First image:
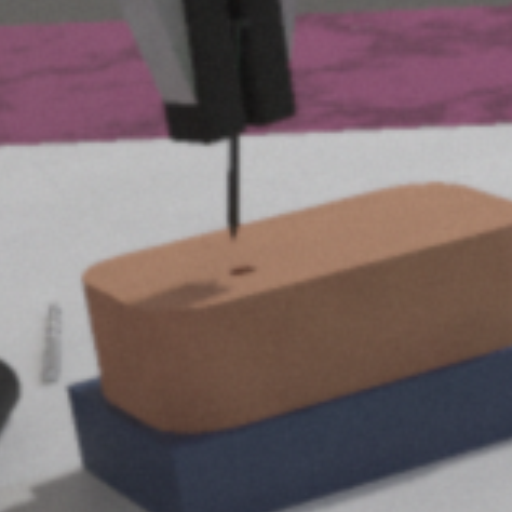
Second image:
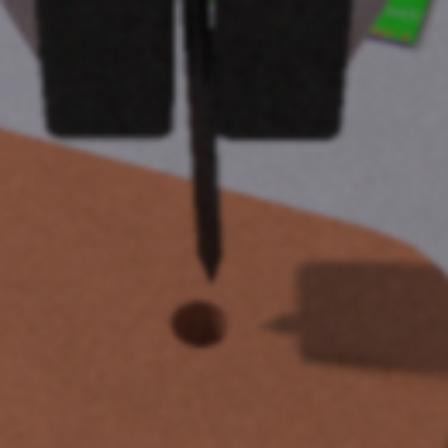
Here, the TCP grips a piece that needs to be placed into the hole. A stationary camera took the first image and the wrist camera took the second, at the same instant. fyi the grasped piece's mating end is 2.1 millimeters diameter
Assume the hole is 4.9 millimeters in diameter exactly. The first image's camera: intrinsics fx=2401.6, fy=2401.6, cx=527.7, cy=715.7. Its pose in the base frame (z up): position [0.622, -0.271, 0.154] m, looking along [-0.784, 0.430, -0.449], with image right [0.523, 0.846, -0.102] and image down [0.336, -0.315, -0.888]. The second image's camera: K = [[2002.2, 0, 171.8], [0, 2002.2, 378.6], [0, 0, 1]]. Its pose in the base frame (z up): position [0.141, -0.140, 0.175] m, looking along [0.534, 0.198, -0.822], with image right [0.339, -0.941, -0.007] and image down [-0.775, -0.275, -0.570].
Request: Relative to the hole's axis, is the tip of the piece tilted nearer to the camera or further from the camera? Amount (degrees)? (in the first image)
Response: Further, 6°

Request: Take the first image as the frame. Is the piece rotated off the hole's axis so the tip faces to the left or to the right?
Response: Left

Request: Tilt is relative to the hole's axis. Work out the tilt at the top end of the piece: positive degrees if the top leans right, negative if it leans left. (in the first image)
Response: +9°

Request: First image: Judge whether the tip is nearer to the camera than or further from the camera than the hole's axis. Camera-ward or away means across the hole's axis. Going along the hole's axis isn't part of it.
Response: Nearer
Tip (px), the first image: (233, 241)
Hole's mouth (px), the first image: (241, 270)
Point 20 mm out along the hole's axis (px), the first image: (223, 158)
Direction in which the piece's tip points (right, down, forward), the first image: [-0.07, 0.86, 0.51]
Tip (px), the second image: (211, 282)
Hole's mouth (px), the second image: (200, 323)
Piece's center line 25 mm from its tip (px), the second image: (196, 31)
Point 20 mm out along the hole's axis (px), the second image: (202, 168)
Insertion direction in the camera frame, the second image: [0.01, 0.57, 0.82]
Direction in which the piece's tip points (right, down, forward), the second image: [0.06, 0.71, 0.71]
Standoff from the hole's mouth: 5.6 mm
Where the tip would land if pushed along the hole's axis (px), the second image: (211, 322)
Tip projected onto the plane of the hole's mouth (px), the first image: (238, 272)

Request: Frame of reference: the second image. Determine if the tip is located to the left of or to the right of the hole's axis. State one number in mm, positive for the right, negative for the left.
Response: 0.9

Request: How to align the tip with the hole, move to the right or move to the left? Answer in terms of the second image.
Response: Left

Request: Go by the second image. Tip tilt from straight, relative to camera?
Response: 10° toward the camera.

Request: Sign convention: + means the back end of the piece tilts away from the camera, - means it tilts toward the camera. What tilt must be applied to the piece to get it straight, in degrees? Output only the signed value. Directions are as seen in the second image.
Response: -10
